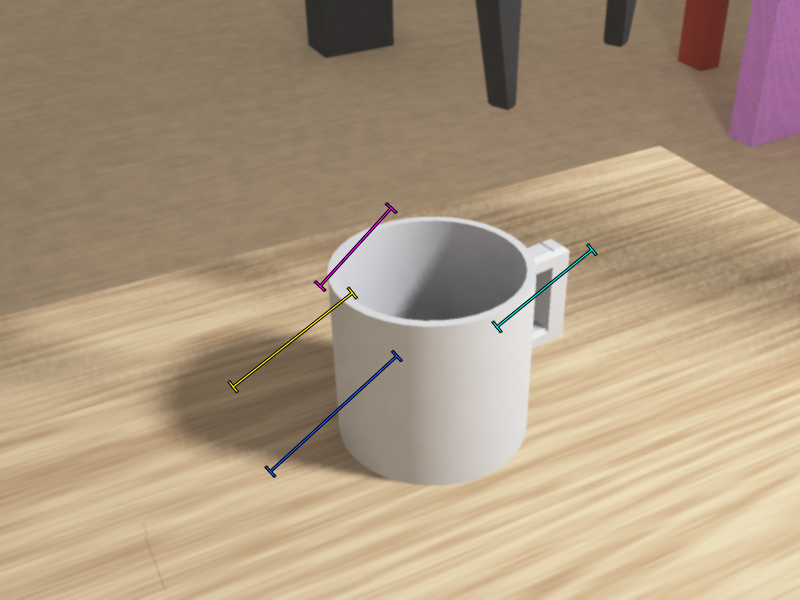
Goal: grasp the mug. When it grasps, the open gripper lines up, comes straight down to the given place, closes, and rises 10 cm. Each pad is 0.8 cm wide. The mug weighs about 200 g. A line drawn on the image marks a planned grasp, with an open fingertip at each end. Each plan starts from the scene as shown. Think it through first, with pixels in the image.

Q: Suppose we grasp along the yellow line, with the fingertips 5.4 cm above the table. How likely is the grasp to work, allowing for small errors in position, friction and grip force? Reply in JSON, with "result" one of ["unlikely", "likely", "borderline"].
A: Open fingertips: (233, 386) and (352, 293)
Way in: a finger hits the mug at (346, 242).
Answer: {"result": "unlikely"}

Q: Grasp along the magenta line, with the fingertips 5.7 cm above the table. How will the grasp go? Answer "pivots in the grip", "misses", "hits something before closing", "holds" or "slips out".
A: Open fingertips: (320, 286) and (391, 208)
Way in: clear.
Between the pads: nothing. They close 0.7 cm to the side of it.
Answer: misses
